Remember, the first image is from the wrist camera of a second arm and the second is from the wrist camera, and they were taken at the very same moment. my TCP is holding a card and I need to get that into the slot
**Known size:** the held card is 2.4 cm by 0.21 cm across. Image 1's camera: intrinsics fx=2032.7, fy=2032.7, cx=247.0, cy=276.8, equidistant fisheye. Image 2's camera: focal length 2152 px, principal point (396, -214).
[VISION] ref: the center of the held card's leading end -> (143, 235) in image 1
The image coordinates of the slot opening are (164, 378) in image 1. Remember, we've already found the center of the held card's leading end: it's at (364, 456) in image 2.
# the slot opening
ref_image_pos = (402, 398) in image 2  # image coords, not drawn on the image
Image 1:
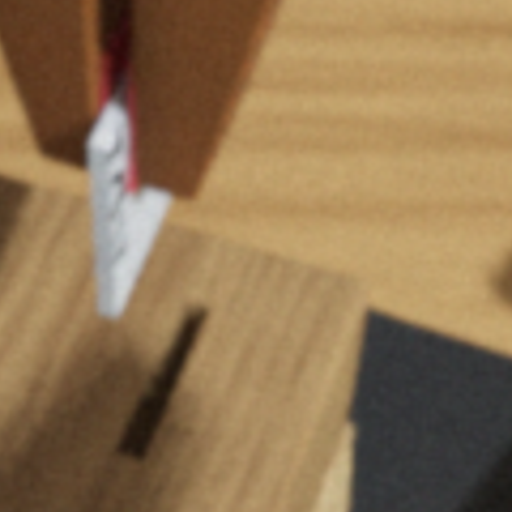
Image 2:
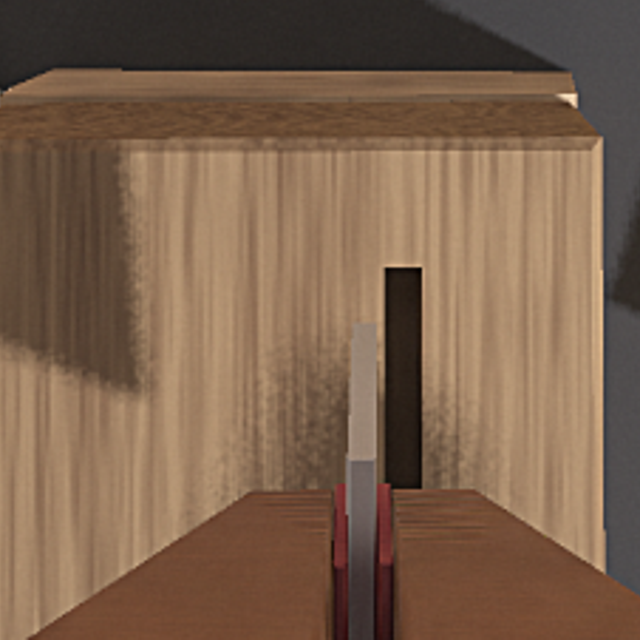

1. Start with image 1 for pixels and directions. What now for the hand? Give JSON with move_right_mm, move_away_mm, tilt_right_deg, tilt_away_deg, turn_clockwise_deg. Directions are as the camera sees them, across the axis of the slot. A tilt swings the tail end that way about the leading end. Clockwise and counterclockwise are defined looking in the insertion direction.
{"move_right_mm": 3.3, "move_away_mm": -2.1, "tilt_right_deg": 2, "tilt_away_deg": 5, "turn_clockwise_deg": 0}
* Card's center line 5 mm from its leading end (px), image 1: (143, 211)
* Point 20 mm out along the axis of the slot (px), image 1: (169, 278)
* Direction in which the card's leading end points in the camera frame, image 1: [-0.03, 0.56, 0.83]
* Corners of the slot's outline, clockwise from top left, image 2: (383, 267), (421, 267), (422, 530), (383, 530)
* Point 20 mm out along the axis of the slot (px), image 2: (406, 453)
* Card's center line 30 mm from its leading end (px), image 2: (362, 608)
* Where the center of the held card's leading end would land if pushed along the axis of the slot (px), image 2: (364, 388)
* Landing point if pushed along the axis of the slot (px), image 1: (138, 363)
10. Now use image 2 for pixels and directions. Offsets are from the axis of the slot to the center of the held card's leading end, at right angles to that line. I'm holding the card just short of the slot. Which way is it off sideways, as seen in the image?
Left.
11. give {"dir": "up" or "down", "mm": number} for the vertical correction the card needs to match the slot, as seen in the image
{"dir": "down", "mm": 1.0}
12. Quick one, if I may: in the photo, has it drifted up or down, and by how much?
Up, 1.0 mm
